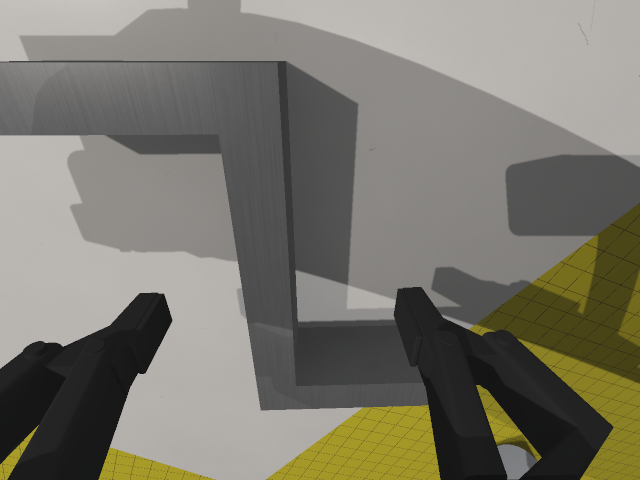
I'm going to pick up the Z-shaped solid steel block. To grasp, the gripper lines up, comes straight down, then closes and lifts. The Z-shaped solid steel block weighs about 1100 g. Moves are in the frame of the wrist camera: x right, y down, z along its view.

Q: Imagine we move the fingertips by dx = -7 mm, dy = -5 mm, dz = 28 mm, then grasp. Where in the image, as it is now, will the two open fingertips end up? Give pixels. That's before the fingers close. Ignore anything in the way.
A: [183, 280] and [362, 277]

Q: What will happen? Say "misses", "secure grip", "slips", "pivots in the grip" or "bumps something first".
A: secure grip
